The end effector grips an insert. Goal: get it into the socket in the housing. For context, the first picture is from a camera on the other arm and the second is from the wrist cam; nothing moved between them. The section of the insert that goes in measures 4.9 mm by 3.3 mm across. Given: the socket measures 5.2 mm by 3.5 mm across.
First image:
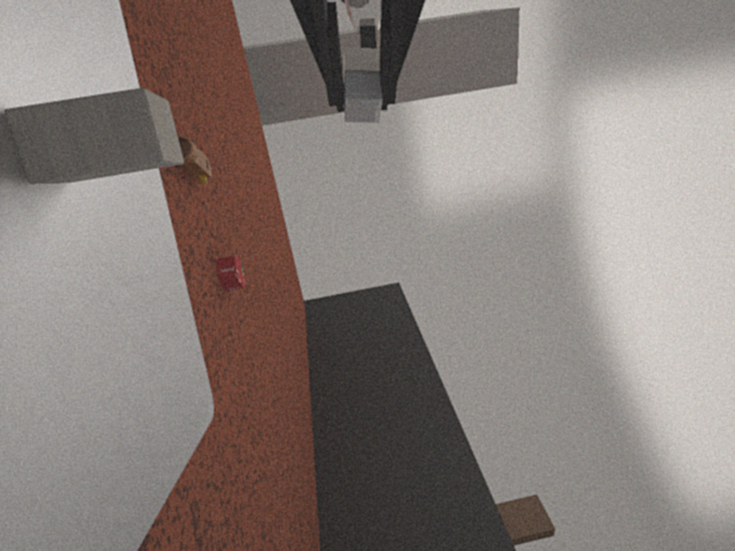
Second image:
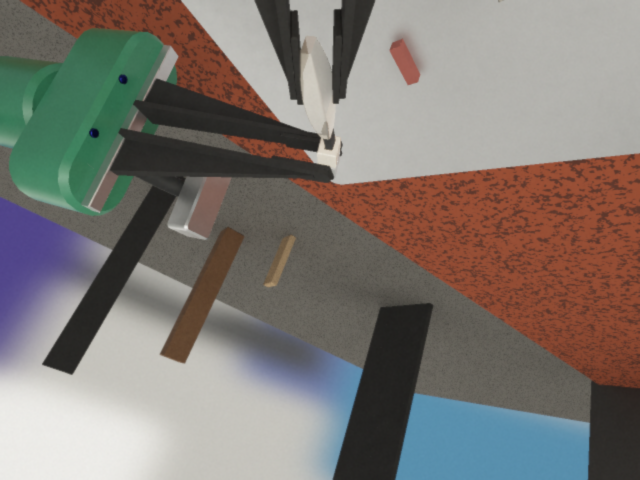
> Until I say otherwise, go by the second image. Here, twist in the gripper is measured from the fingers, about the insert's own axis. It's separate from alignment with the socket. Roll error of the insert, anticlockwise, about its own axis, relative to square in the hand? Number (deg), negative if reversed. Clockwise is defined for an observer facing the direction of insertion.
-17
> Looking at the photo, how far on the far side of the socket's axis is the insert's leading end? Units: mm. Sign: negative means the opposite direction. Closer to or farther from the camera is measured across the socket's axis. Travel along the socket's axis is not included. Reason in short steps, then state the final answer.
The second image: tip at (330, 144), socket at (329, 144)
The first image: tip at (368, 51), socket at (359, 59)
Let g be the gap along the axis, d the offset away from the second image's camera, and s the offset to the right in the second image
s ≈ 0.7 mm
In the second image it looks 0.0 mm out along the axis: 0.51 g + 0.86 d = 0.0
In the first image it looks 3.0 mm across the axis (right is positive): -0.95 d - 0.31 s = 3.0
Solving: g = 5.7 mm, d = -3.4 mm
So: -3.4
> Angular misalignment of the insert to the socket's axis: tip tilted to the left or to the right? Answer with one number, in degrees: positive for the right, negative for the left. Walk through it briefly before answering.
Tip at (330, 144)
50 mm back along its center line: (310, 52)
If it were straight, that would be at (333, 56)
The difference has a component of 23.3 px to the left
At about 3.35 px/mm, that's 23.3 / 3.35 = 7.0 mm
Its rear end leans asin(7.0 / 50) = 8° that way, so its tip points to the right
So: 8
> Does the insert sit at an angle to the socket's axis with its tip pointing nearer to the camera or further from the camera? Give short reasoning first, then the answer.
Tip at (330, 144)
50 mm back along its center line: (310, 52)
If it were straight, that would be at (333, 56)
The difference has a component of 5.4 px further from the camera
At about 2.75 px/mm, that's 5.4 / 2.75 = 2.0 mm
Its rear end leans asin(2.0 / 50) = 2° that way, so its tip points nearer to the camera
So: nearer
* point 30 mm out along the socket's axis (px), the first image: (356, 2)
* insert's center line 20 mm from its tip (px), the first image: (365, 5)
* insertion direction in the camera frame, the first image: [0.05, 0.88, -0.48]
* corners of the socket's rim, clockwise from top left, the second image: (326, 139), (334, 140), (331, 150), (323, 149)
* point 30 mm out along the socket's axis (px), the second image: (330, 101)
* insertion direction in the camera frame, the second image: [0.01, 0.29, 0.96]
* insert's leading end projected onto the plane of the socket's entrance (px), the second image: (330, 151)
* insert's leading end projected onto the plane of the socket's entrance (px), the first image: (369, 64)
